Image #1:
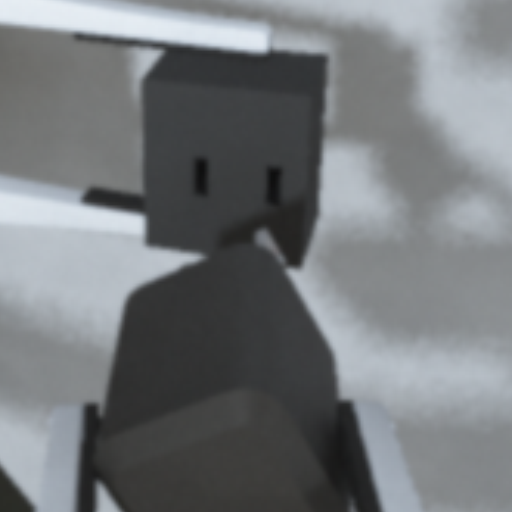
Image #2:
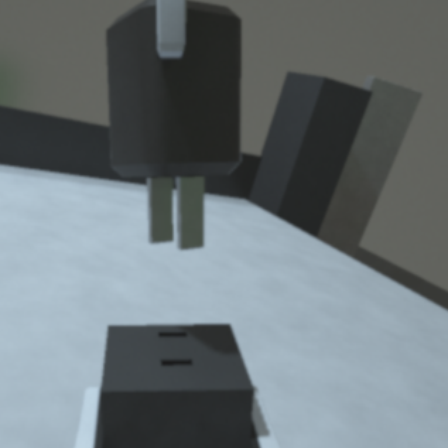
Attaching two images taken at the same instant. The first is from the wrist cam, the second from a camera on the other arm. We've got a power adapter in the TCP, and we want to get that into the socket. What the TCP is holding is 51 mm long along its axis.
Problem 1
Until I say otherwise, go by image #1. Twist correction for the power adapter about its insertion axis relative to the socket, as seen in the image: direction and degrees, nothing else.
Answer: clockwise 29°

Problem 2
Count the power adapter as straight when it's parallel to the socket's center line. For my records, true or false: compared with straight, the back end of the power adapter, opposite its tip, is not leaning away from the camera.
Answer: True

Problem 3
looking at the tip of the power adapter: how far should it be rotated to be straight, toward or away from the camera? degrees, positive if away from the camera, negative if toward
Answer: -5°

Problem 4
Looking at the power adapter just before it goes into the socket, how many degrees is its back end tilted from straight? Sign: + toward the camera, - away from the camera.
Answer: +5°

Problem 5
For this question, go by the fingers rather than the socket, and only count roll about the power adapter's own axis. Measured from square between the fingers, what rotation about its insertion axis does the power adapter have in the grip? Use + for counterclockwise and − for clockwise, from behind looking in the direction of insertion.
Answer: 29°

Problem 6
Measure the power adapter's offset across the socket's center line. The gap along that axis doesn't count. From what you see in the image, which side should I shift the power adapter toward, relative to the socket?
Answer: The left

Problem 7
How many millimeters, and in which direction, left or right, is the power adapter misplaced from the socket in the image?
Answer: 4.7 mm, right

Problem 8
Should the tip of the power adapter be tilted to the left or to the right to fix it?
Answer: The tip should be tilted to the right.
